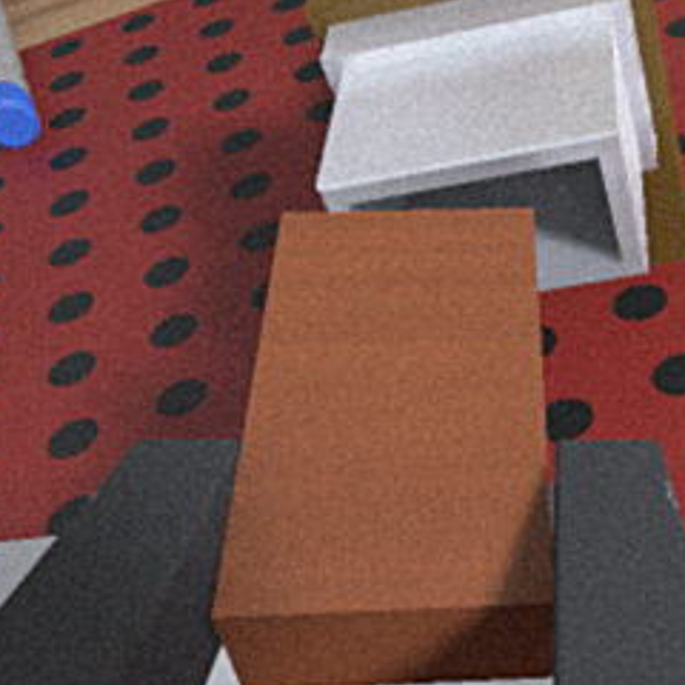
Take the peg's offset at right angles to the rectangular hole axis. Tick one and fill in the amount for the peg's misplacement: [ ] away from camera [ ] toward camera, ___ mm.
Toward camera, 4.1 mm
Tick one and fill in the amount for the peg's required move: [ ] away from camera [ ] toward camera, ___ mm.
Away from camera, 4.1 mm
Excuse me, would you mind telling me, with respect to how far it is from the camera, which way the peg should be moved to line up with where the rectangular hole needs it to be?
Farther from the camera
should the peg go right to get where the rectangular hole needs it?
yes
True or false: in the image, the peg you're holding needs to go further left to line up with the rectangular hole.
False
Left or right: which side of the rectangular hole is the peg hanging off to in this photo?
left
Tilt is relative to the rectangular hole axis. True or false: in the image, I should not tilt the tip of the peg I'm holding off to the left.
True
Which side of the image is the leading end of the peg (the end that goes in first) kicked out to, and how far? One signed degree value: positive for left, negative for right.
3°
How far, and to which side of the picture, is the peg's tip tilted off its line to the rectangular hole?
3° to the left
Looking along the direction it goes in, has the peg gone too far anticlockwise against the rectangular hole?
No
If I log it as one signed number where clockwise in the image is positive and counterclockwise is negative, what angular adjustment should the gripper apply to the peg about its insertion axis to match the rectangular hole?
-13°
